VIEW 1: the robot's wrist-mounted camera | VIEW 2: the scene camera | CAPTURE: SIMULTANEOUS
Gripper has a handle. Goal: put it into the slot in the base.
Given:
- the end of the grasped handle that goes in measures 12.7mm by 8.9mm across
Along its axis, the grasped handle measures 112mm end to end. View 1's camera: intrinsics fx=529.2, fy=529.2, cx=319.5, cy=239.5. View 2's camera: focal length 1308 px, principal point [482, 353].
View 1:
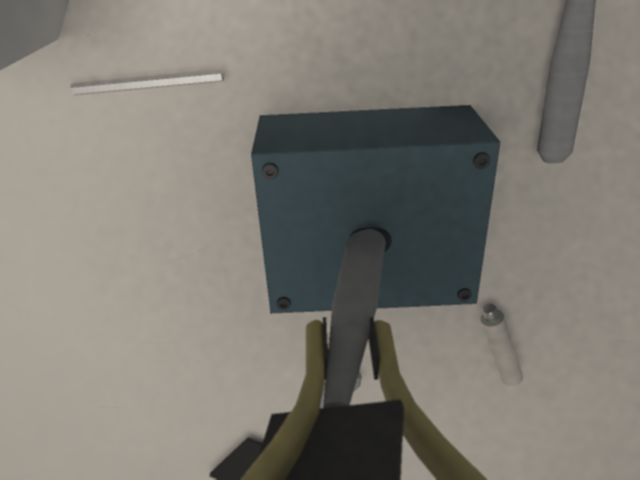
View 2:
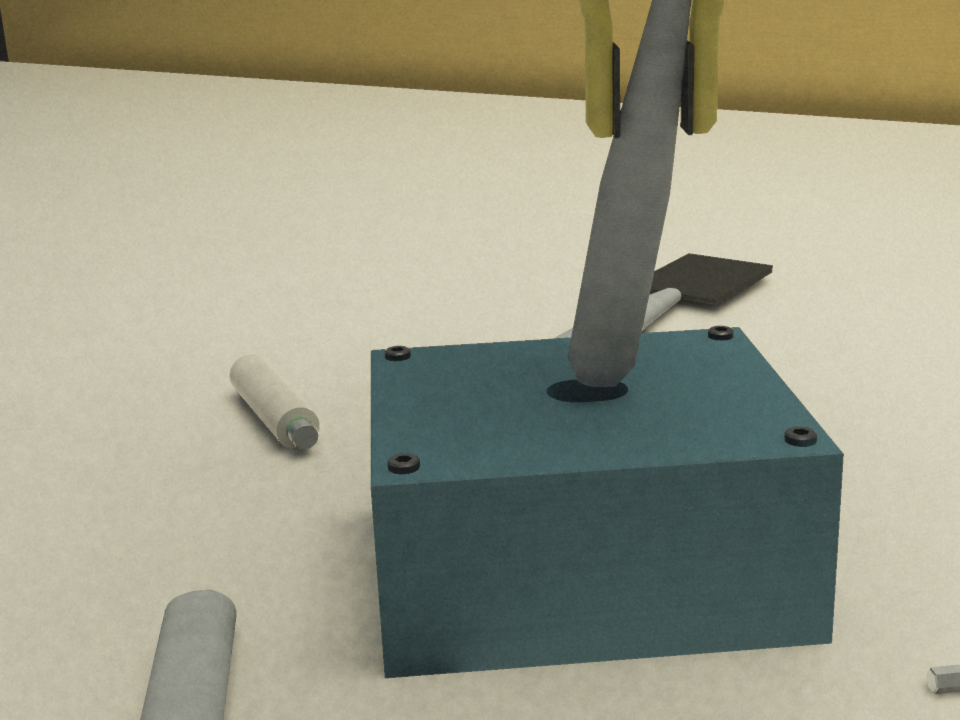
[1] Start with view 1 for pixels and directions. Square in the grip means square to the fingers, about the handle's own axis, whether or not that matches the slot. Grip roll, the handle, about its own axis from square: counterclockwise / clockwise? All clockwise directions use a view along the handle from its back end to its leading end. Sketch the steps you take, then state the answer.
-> Across its leading end, its midline runs from [356, 238] to [378, 234]
Square in the fingers, that would run from [355, 235] to [378, 237]
So it's rolled about 21° counterclockwise
Answer: Counterclockwise
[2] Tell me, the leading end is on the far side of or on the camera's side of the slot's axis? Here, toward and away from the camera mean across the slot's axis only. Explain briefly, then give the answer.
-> View 1: leading end at [367, 236], slot at [369, 241]
View 2: leading end at [597, 381], slot at [587, 390]
Let g be the gap along the axis, d the offset away from view 1's camera, and s the offset to the right in view 1
s ≈ -0.5 mm
In view 1 it looks -1.9 mm out along the axis: 0.55 g + 0.84 d = -1.9
In view 2 it looks 1.6 mm out along the axis: 0.93 g + 0.35 d - 0.11 s = 1.6
Solving: g = 3.3 mm, d = -4.4 mm
Answer: Camera's side
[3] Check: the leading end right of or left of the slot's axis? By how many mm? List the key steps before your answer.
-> Leading end at [367, 236], slot at [369, 241]
Gap along the axis ≈ 3.3 mm
Pushed straight in, it lands at [366, 231]
Its miss has a component of 1.4 px left
Scale that way ≈ 2.96 px/mm
Offset = 1.4 / 2.96 = 0.5 mm
Answer: 0.5 mm left
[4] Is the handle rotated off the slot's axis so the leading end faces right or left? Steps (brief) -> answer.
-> Leading end at [367, 236]
50 mm back along its center line: [348, 339]
If it were straight, that would be at [386, 341]
The difference has a component of 36.7 px left
At about 3.96 px/mm, that's 36.7 / 3.96 = 9.3 mm
Its back end leans asin(9.3 / 50) = 11° that way, so its leading end points right
Answer: Right
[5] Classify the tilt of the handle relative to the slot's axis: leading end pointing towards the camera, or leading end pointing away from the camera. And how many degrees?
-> 2° away
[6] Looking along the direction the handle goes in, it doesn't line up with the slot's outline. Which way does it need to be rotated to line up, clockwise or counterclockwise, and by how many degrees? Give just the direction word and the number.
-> clockwise 17
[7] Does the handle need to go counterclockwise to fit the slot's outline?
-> No
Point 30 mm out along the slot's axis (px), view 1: [379, 296]
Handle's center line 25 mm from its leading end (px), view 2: [623, 249]
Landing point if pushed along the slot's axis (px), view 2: [597, 398]
